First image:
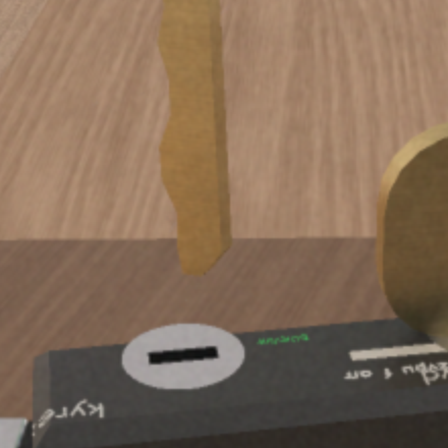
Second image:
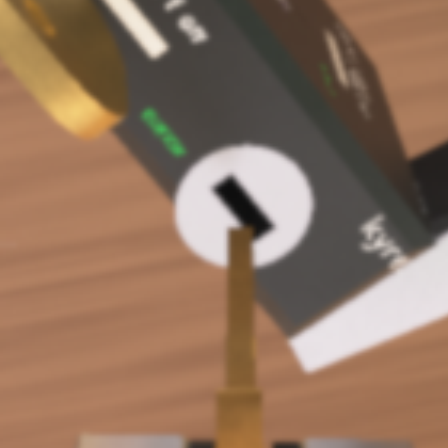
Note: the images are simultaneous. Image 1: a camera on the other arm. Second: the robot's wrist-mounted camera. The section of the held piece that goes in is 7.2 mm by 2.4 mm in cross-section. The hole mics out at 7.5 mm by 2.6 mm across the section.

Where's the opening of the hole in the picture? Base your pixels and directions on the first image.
(183, 355)
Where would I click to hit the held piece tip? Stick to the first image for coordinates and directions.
(197, 271)
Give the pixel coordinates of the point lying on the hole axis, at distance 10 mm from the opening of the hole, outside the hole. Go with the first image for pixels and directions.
(178, 274)
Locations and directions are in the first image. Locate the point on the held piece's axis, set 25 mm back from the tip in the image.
(182, 30)
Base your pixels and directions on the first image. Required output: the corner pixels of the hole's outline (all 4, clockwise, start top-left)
(147, 352), (216, 346), (219, 358), (149, 365)
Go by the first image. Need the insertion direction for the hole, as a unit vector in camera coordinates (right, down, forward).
[0.01, 0.85, 0.53]
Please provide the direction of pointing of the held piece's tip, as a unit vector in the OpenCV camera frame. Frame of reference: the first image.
[0.02, 0.89, 0.45]
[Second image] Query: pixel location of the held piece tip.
(240, 243)
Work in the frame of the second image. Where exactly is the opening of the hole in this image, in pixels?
(243, 207)
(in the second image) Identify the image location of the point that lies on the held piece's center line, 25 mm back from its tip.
(241, 404)
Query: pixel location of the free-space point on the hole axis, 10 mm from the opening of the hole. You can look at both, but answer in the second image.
(252, 257)
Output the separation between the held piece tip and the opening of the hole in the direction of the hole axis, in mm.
10.2 mm
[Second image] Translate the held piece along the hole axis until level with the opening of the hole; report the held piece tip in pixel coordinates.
(231, 192)
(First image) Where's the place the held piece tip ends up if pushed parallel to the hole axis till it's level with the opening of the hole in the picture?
(202, 354)
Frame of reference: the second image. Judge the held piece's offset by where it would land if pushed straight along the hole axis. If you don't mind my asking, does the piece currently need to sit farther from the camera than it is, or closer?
farther
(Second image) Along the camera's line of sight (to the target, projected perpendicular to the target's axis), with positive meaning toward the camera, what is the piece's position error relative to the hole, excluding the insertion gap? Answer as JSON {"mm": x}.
{"mm": 1.8}
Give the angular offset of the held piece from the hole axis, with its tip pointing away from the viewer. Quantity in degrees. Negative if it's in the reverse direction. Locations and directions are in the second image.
-2
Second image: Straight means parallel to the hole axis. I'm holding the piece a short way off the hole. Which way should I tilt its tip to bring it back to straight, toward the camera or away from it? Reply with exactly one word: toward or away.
away
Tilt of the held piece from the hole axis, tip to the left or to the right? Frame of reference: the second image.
right
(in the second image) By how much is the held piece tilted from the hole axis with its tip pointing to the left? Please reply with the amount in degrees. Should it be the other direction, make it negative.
-5
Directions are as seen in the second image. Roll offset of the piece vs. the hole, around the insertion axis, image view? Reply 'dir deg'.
cw 34
